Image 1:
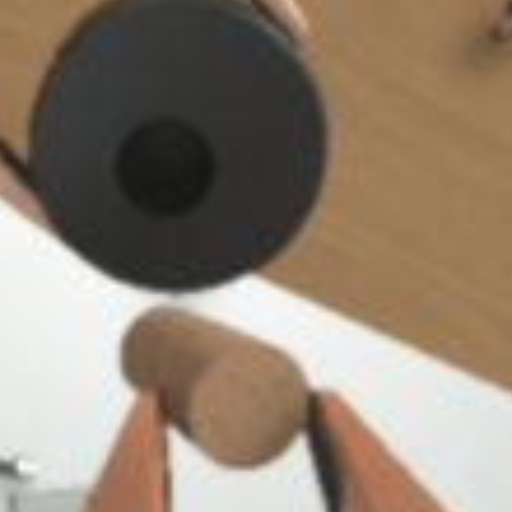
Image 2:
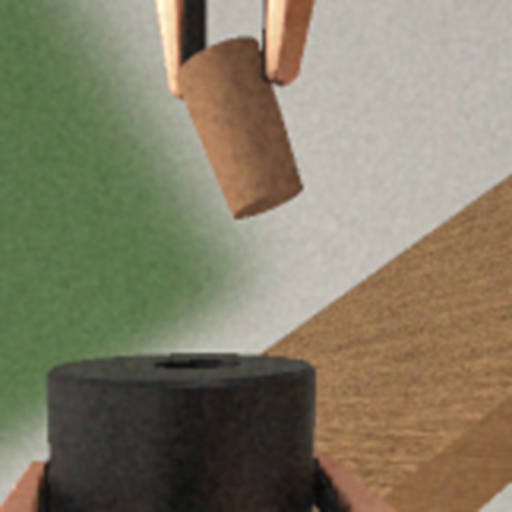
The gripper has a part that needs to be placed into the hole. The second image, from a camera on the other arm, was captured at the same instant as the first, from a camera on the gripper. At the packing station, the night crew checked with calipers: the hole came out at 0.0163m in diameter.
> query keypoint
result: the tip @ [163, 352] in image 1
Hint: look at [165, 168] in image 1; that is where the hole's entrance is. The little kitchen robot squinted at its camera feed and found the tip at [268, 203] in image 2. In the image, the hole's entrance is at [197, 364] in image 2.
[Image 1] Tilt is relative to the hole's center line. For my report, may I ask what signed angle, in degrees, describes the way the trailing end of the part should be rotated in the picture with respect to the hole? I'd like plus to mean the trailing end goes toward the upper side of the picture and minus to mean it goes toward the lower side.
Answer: -4°

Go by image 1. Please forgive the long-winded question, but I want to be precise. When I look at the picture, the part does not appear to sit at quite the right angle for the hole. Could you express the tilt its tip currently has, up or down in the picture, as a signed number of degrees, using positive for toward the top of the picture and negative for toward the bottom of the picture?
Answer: -4°

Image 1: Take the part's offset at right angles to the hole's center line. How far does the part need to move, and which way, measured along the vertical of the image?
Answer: 21.2 mm toward the top

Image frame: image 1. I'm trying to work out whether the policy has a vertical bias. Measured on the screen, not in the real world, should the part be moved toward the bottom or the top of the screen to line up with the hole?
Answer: Top

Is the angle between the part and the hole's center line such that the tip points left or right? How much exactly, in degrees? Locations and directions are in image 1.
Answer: 21° left

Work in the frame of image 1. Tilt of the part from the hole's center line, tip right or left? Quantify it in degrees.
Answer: 21° left

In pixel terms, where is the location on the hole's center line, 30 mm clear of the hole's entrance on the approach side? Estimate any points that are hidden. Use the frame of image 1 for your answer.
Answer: [170, 211]

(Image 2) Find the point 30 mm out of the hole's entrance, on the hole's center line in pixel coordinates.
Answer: [195, 193]

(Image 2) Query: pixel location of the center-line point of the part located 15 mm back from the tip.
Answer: [241, 130]

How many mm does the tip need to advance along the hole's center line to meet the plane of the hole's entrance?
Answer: 29.1 mm

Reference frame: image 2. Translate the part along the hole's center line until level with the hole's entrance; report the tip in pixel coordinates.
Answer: [267, 354]

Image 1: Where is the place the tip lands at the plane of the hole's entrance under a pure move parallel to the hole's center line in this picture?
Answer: [158, 294]

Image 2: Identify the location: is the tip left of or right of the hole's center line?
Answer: right

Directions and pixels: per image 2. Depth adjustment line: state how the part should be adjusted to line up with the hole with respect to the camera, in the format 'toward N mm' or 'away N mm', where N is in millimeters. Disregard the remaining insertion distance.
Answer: toward 16.6 mm

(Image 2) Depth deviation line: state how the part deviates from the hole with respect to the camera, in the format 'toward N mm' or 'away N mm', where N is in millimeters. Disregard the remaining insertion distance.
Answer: away 16.6 mm
